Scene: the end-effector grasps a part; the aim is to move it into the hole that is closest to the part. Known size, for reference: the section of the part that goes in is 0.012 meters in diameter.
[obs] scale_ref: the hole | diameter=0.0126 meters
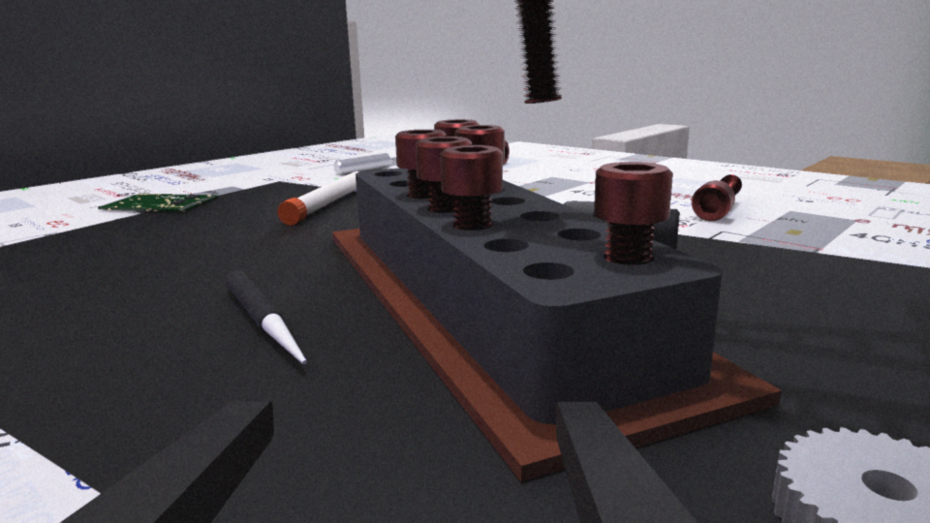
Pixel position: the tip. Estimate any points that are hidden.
[543, 101]
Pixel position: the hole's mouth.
[539, 215]
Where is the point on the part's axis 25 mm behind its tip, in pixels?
[535, 14]
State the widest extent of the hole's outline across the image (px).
39 px
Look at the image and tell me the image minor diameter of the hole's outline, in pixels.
10 px
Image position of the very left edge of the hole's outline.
[520, 215]
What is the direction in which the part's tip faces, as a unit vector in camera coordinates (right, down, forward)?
[0.13, 0.95, 0.29]
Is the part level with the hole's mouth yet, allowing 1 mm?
no
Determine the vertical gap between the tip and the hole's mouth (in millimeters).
35.9 mm
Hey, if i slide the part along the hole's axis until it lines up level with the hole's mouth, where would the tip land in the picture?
[541, 215]
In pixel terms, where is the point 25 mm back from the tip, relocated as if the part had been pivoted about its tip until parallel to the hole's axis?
[544, 13]
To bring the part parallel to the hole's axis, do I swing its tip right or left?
left
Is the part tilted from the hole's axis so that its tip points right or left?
right
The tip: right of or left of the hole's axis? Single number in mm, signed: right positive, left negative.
0.5
